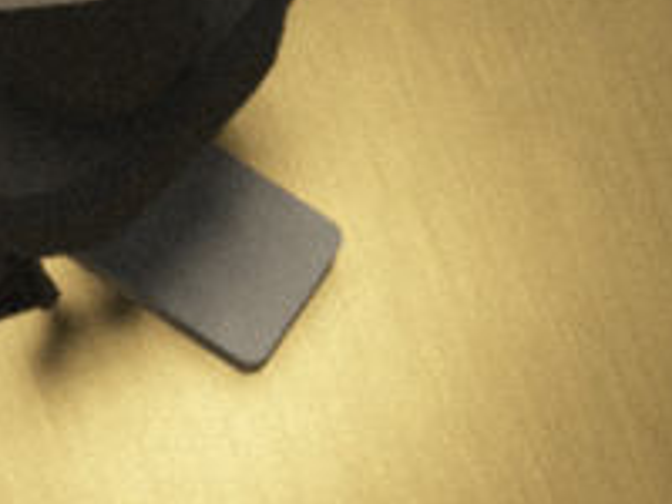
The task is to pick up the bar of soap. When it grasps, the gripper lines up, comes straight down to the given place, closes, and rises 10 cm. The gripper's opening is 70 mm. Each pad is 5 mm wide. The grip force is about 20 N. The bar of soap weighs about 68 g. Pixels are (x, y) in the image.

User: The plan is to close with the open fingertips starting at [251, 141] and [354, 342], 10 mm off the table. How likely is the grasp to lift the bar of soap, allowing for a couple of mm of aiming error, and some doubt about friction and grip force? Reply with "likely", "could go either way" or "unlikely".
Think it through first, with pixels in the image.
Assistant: Way in: clear.
The fingers overlap it by 12 mm from their tips.
They only catch its edge, so the first finger pushes it aside.
Answer: unlikely
